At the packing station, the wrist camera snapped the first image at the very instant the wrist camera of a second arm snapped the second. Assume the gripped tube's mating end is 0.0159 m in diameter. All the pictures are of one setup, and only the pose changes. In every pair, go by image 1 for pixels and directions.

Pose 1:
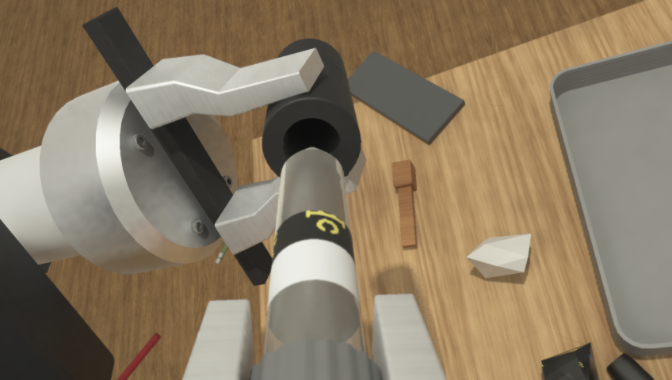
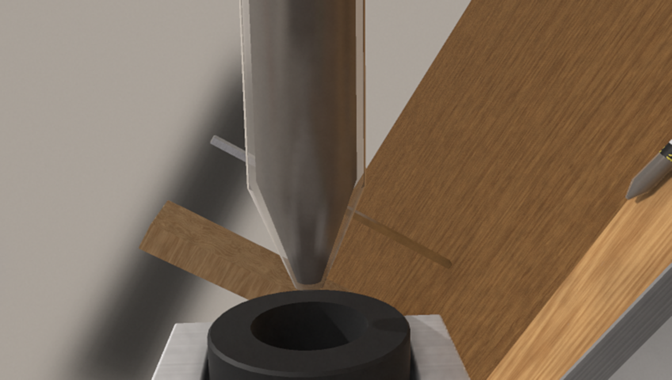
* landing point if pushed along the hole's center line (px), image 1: (311, 145)

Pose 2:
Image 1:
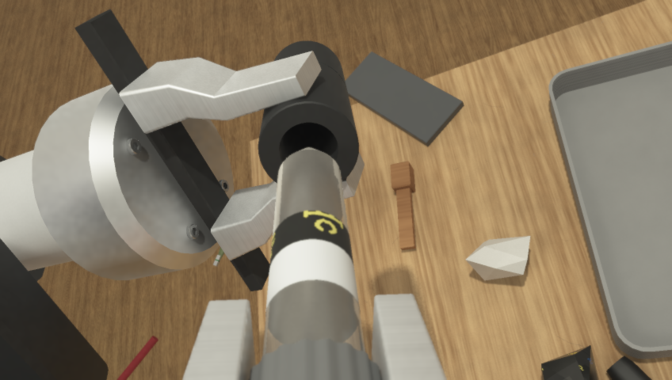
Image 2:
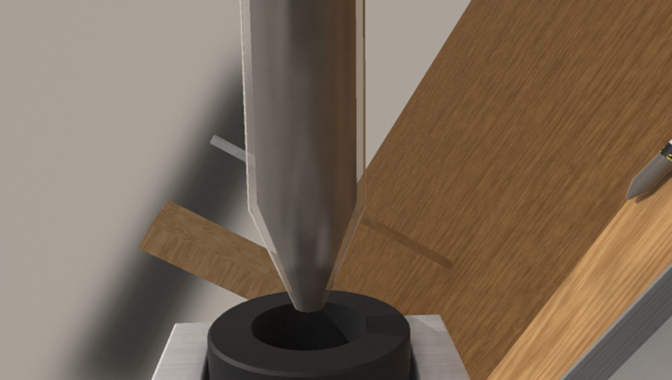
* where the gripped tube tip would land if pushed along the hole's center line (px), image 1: (308, 150)

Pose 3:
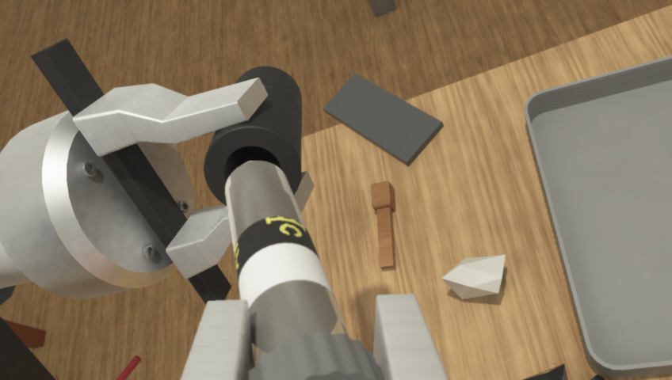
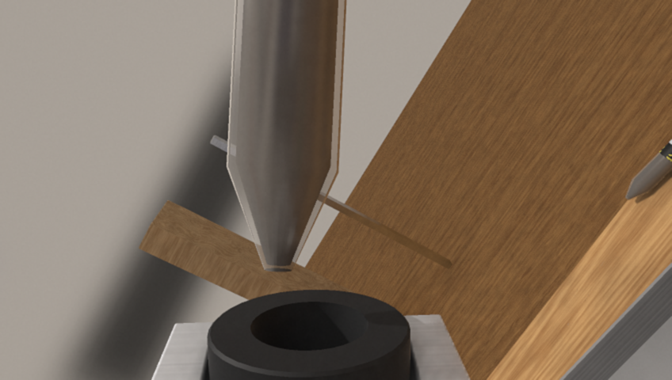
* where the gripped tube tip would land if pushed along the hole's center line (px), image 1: (253, 156)

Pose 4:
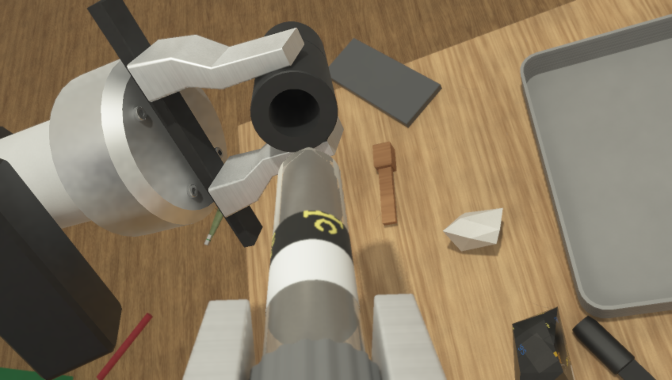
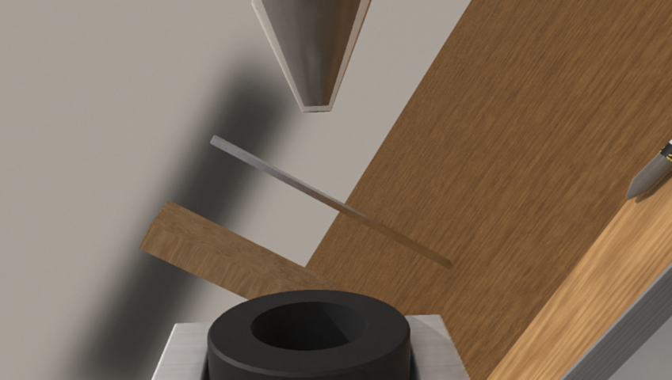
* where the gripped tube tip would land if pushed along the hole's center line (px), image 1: (305, 113)
